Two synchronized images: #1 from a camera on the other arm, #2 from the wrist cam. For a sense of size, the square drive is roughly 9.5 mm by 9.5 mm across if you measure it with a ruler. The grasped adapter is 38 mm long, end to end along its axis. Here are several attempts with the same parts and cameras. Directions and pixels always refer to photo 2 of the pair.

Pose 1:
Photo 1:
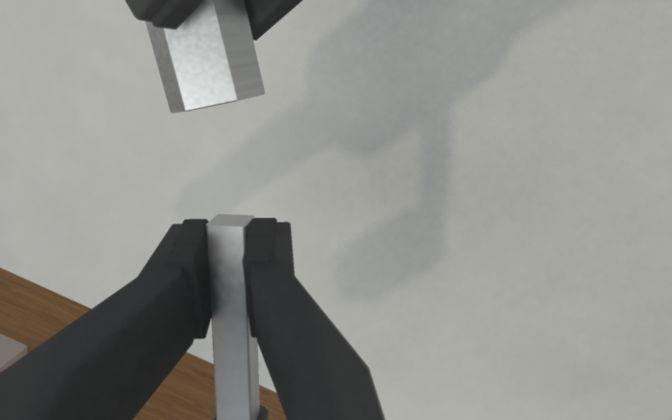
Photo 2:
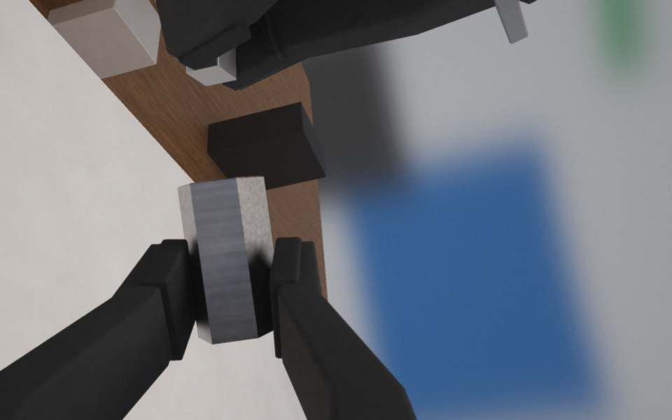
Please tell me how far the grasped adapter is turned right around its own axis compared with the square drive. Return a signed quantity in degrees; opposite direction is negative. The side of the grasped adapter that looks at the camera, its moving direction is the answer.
20

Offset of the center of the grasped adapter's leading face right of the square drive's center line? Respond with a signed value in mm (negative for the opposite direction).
1.8

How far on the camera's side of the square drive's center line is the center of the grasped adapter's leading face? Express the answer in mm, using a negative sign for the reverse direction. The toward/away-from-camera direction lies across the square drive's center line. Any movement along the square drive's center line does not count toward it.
-0.7

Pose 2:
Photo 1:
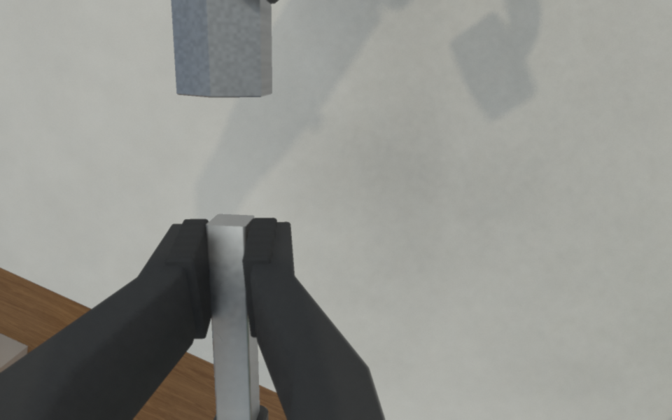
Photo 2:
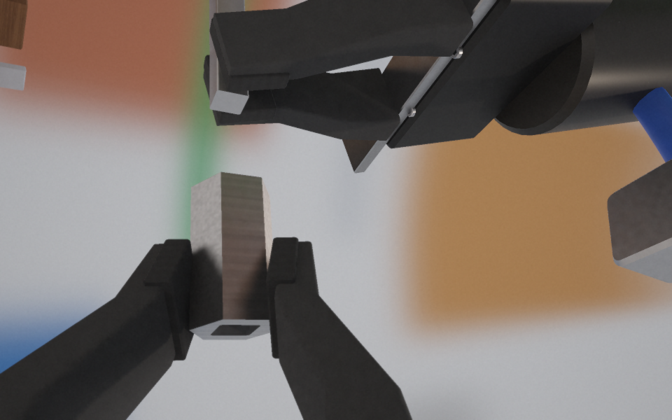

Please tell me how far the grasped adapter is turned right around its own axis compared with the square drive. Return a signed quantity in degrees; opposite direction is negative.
0

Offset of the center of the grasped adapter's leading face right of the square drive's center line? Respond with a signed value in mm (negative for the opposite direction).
0.2

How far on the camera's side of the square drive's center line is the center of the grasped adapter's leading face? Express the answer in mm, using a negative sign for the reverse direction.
0.1

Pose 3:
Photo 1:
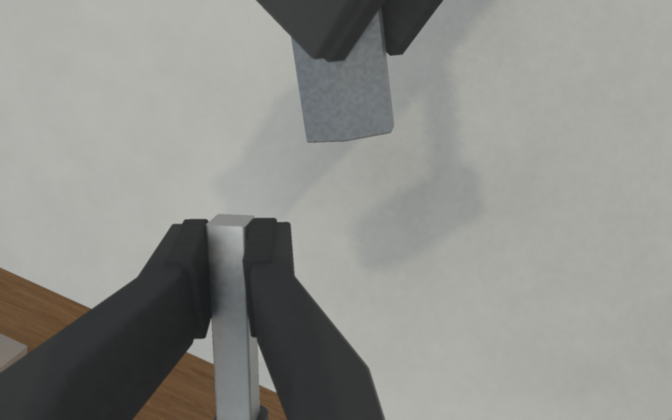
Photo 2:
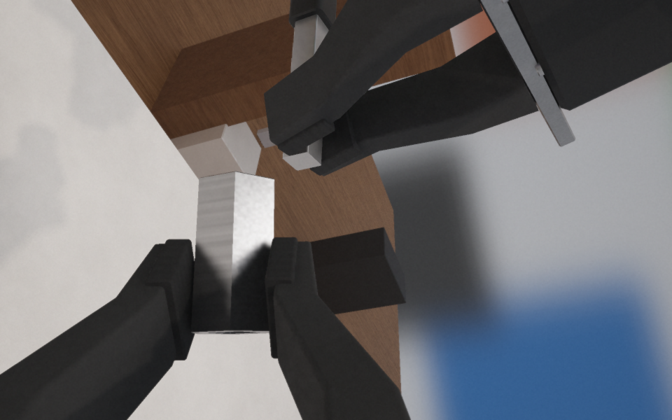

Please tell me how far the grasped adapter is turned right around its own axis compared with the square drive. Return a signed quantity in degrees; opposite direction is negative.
3

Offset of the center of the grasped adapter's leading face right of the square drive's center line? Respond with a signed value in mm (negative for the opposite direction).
-17.6

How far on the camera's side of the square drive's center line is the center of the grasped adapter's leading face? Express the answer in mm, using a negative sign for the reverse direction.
22.7

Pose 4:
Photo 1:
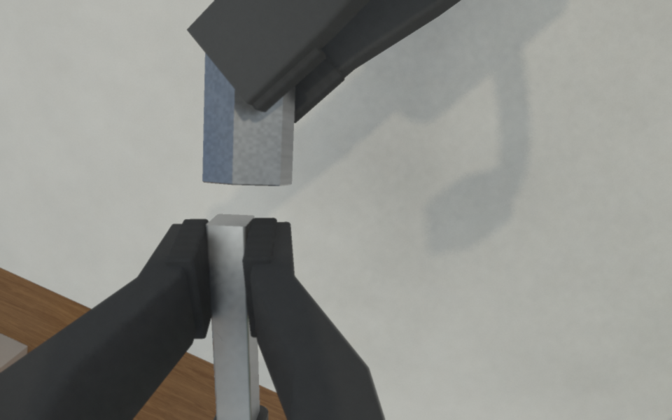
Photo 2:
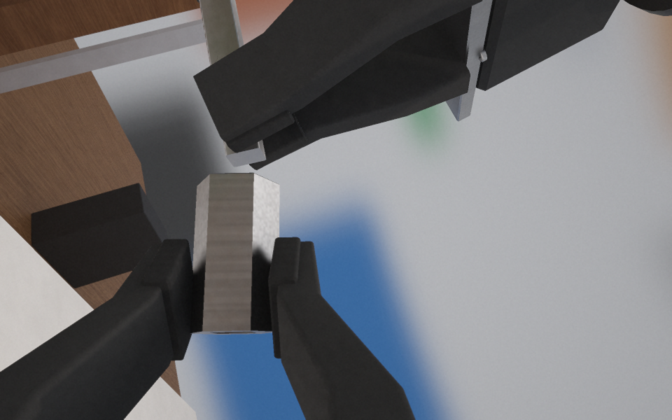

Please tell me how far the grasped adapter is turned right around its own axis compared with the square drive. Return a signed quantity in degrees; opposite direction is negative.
4

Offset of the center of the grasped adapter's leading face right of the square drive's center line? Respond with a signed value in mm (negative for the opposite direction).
-3.4

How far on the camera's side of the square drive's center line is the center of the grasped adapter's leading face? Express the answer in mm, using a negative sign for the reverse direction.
3.3

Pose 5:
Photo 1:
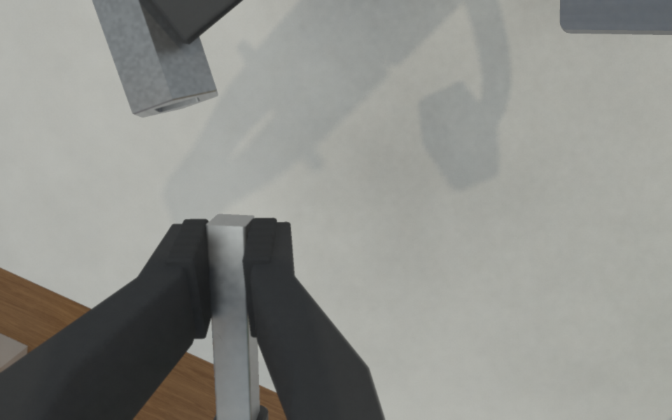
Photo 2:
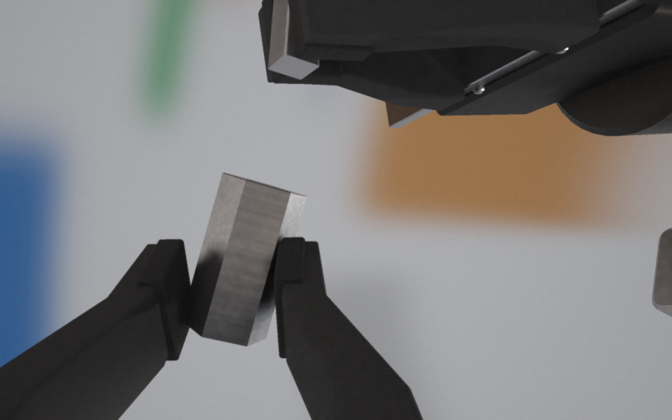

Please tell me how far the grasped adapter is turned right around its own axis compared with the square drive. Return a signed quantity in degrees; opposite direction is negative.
-18

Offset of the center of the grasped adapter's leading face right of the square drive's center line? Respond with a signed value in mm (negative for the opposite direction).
-4.7

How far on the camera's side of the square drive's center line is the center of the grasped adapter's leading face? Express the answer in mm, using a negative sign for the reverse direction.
-10.3
